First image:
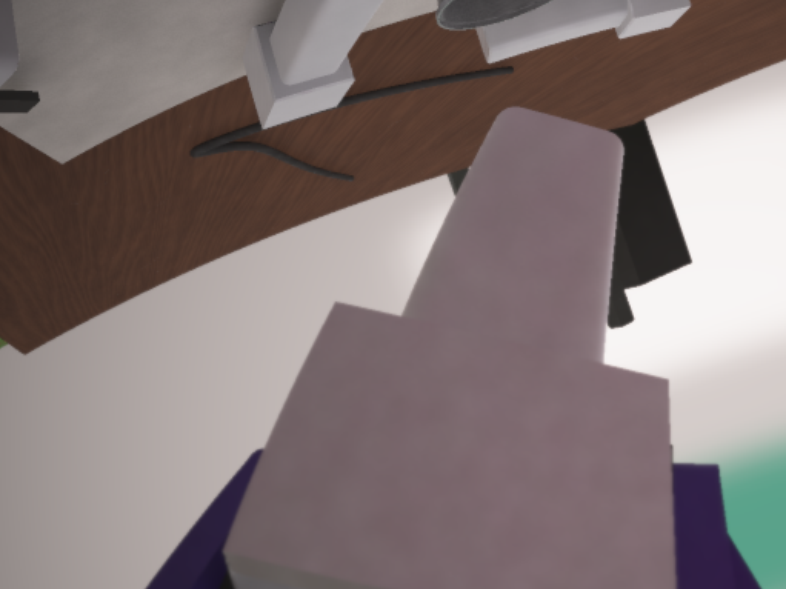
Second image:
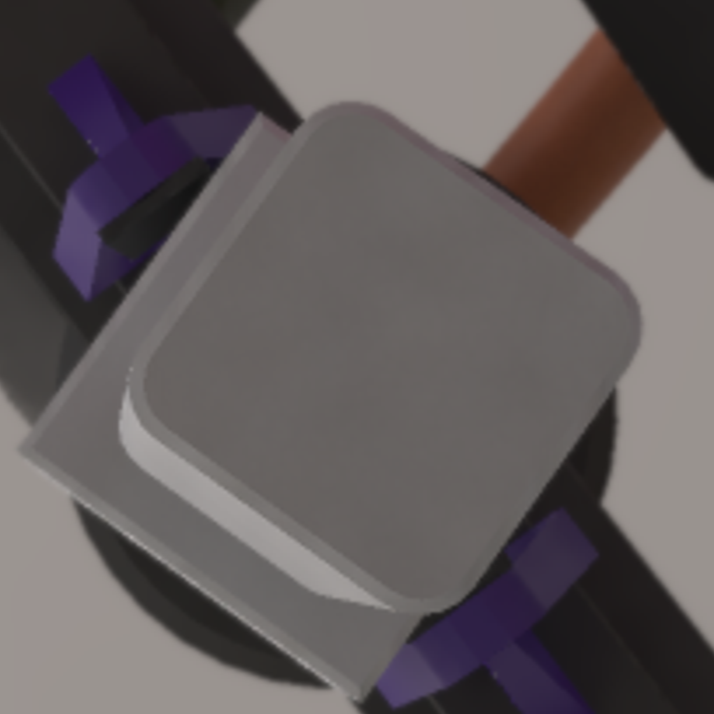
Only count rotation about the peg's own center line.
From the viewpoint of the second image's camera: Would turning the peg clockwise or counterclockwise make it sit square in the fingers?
clockwise
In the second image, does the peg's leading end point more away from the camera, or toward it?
toward
